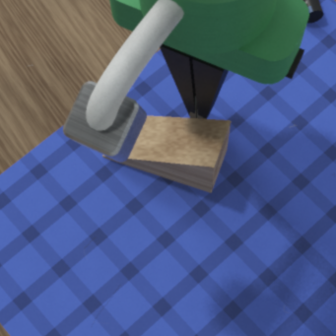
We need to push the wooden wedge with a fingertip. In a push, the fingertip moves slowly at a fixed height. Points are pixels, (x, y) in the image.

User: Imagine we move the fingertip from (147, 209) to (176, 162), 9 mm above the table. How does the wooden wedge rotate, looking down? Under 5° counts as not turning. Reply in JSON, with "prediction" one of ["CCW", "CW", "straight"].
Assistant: {"prediction": "straight"}
